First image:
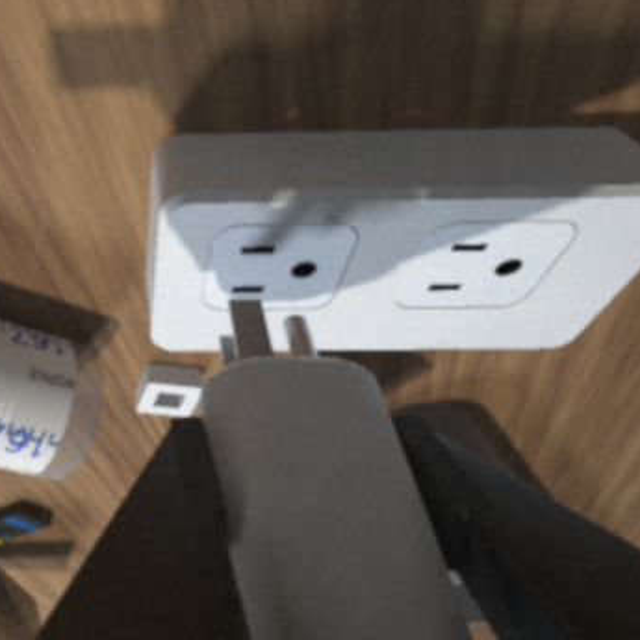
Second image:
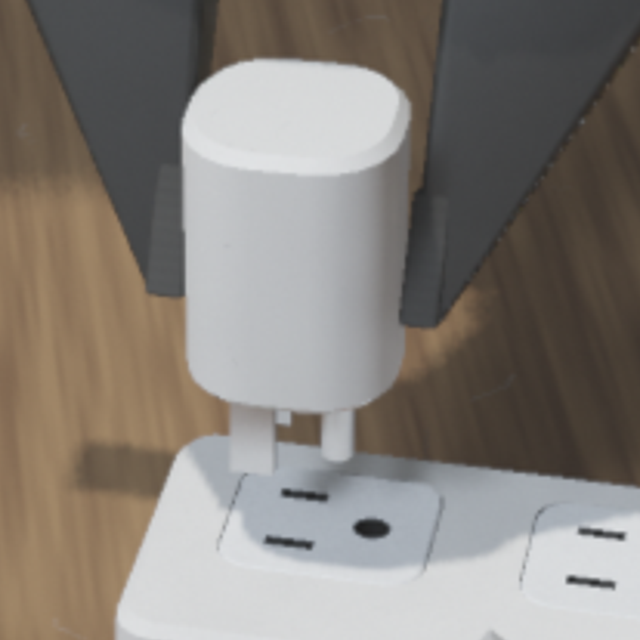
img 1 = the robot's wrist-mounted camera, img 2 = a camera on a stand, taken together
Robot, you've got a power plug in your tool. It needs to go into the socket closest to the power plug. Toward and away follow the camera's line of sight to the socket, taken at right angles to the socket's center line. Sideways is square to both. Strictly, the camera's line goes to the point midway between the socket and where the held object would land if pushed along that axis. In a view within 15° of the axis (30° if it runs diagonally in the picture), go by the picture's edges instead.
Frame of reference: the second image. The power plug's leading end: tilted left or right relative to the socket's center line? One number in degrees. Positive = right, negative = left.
2
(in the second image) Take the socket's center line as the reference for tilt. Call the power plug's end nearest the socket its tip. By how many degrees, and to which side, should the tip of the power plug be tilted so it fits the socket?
2° to the left
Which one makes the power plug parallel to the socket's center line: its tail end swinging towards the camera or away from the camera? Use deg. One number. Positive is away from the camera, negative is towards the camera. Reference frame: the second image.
3
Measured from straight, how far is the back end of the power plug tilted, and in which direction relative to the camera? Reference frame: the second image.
3°, toward the camera
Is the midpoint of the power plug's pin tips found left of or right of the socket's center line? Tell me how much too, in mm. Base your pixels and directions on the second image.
5 mm left
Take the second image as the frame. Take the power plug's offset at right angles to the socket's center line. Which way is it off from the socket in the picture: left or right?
Left
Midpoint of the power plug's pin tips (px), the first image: (264, 319)
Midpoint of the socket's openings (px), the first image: (276, 270)
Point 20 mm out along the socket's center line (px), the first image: (303, 350)
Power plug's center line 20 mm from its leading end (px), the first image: (287, 417)
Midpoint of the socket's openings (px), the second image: (331, 523)
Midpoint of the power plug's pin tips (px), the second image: (297, 450)
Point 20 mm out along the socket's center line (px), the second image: (337, 405)
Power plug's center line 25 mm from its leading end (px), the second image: (297, 302)
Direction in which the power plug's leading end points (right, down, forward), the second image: [0.02, 0.75, 0.66]
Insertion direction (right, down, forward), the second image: [-0.02, 0.78, 0.62]
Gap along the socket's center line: 12 mm
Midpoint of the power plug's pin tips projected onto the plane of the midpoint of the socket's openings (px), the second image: (294, 521)
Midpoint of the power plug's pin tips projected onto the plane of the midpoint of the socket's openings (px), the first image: (250, 273)
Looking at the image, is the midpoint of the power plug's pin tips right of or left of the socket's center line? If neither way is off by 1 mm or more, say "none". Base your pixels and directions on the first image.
Left
